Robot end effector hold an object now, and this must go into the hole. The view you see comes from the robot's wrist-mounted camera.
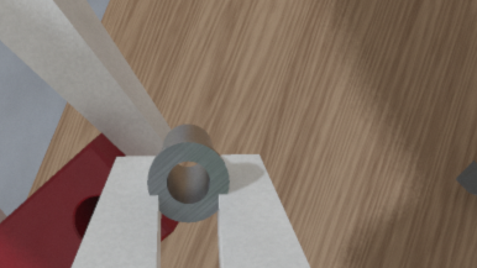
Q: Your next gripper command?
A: Swing the object's rear end 11° to the left and 4° toward the bottom of the picture, pivoting on its tip. Move the object 18.0 mm to the left and 16.7 mm toward the bottom of the picture. Then push it straight in.
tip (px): [187, 149]
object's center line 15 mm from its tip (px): [188, 165]
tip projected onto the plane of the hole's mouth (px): [193, 141]
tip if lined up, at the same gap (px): [91, 232]
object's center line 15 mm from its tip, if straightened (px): [169, 172]
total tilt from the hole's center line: 12°
